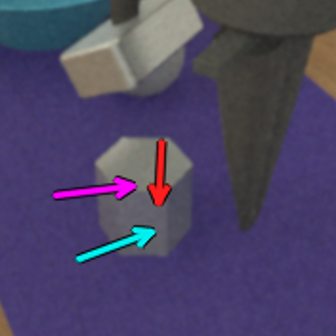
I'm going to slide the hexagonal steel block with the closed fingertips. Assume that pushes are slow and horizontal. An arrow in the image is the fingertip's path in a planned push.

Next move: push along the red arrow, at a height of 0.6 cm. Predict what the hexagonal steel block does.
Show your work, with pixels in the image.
The push goes from [161, 142] to [158, 202].
In the image, it goes mostly down.
The center of mass is at [144, 196]. Projected to the push's height, it's at [145, 218].
The push's line passes right of the center of mass.
Pushing down, right of the center of mass, turns it clockwise.
Answer: It slides, and turns clockwise by about 5° (seen from above).
